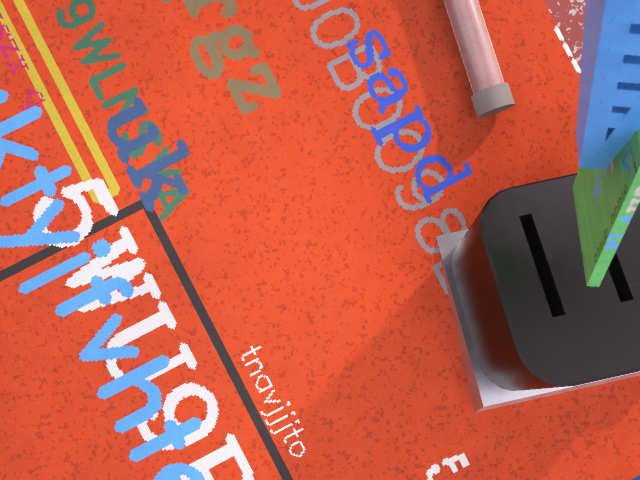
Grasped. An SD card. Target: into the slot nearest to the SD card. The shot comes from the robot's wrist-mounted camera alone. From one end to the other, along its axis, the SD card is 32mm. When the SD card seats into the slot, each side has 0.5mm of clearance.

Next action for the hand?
Tilt the SD card's tail end 5° right and 21° down in the image, pivoting on its leading end. Roll it 19° counterclockwise, as seen from its tail end. Then slide it straight in.

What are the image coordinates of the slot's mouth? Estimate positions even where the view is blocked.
x=541, y=264

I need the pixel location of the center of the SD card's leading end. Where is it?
x=584, y=234

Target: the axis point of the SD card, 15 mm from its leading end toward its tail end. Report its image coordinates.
x=605, y=180

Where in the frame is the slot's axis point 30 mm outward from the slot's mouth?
x=594, y=225

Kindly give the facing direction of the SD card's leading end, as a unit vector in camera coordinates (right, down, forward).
[0.11, 0.62, 0.78]

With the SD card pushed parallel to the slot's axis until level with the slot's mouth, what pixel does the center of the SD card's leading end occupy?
x=542, y=265

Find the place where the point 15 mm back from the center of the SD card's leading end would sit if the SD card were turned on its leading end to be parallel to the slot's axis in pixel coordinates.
x=620, y=208
